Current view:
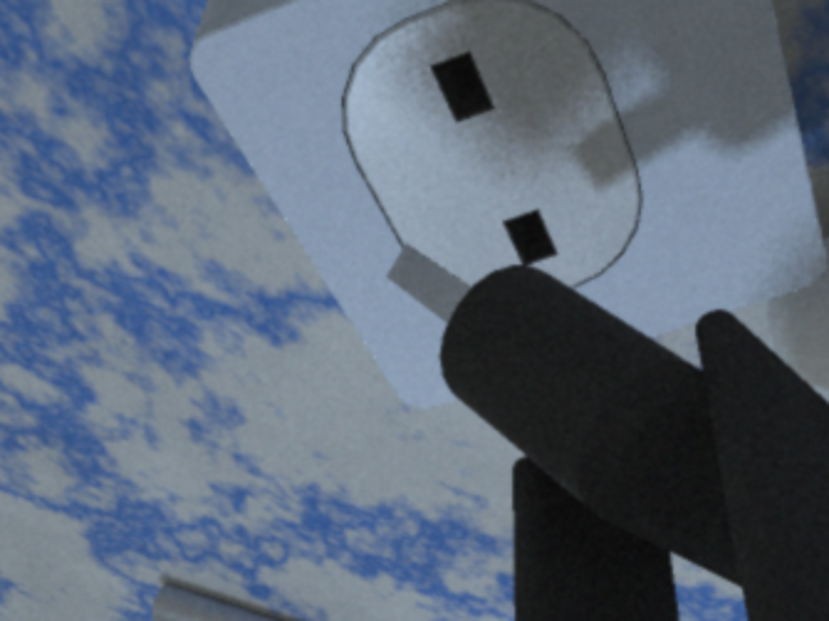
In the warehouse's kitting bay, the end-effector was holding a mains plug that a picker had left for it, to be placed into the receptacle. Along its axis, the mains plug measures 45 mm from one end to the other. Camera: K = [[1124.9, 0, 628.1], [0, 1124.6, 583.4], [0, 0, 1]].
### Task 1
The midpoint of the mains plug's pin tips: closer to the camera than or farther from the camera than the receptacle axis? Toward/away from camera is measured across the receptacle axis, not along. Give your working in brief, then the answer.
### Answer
Tip at (488, 318), receptacle at (498, 167)
Gap along the axis ≈ 29.3 mm
Pushed straight in, it lands at (485, 180)
Its miss has a component of 13.1 px farther from the camera
Scale that way ≈ 7.24 px/mm
Offset = 13.1 / 7.24 = 1.8 mm
So: Farther
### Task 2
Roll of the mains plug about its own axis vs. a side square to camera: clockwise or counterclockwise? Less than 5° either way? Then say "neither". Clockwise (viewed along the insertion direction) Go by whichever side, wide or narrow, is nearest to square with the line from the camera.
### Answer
neither
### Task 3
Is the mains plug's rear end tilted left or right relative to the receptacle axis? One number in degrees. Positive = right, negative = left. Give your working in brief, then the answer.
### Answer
Tip at (488, 318)
30 mm back along its center line: (649, 435)
If it were straight, that would be at (493, 511)
The difference has a component of 158.1 px right
At about 10.55 px/mm, that's 158.1 / 10.55 = 15.0 mm
Its rear end leans asin(15.0 / 30) = 30° that way, so its tip points left
So: 30
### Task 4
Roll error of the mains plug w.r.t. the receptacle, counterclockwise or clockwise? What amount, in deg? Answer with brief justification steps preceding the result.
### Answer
Across its tip, its midline runs from (479, 334) to (498, 303)
Matched to the receptacle, that would run from (474, 329) to (502, 308)
So it's rolled about 25° counterclockwise
So: 25° counterclockwise
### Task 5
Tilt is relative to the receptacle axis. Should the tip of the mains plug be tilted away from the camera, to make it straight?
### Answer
No
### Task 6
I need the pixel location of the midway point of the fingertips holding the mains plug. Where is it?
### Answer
(680, 443)
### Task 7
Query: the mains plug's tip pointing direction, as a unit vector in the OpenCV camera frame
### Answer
[-0.59, -0.51, 0.62]
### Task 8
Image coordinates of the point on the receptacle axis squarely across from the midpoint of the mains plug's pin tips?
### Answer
(504, 305)
